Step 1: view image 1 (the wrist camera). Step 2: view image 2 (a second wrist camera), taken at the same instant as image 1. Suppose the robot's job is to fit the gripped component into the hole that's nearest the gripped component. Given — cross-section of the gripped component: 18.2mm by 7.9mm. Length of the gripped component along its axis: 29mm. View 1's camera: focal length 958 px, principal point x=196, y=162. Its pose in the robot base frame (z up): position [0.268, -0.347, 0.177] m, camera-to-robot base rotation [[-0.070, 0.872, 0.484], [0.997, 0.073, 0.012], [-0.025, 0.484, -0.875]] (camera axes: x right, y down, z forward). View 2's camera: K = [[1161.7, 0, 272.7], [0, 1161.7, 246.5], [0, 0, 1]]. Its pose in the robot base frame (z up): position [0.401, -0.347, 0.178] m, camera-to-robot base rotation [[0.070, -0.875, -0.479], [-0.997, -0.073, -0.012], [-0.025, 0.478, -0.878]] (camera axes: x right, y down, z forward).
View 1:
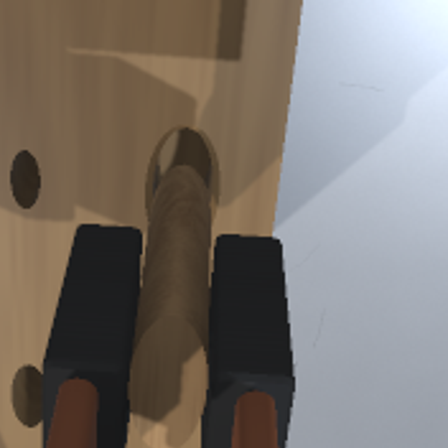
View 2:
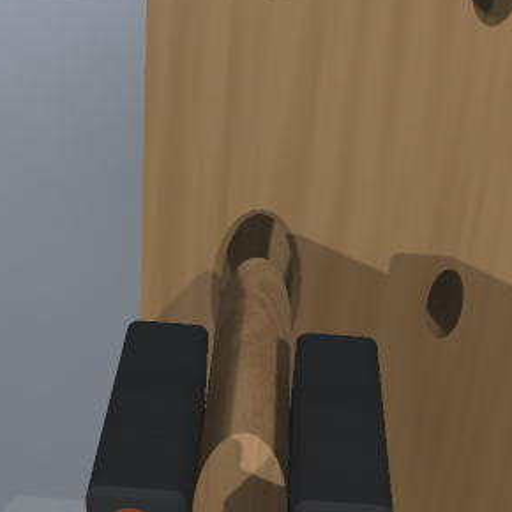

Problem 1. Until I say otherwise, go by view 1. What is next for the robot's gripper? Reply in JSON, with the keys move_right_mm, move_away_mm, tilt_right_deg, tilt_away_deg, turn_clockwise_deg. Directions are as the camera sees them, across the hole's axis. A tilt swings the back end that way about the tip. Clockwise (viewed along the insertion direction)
{"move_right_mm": 0.0, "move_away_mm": 0.0, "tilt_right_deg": 0, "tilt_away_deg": -1, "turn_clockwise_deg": 0}
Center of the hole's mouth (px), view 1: x=182, y=191
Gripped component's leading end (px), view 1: x=179, y=226
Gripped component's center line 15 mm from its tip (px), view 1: x=174, y=299
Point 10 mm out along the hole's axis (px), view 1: x=179, y=232
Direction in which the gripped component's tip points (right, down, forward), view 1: [0.03, -0.49, 0.87]
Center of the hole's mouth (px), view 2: x=255, y=290
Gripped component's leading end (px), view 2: x=252, y=333
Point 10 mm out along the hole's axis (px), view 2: x=252, y=339
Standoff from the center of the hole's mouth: 8.7 mm
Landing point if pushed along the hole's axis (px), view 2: x=256, y=290
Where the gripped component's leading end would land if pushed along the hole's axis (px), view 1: x=182, y=191
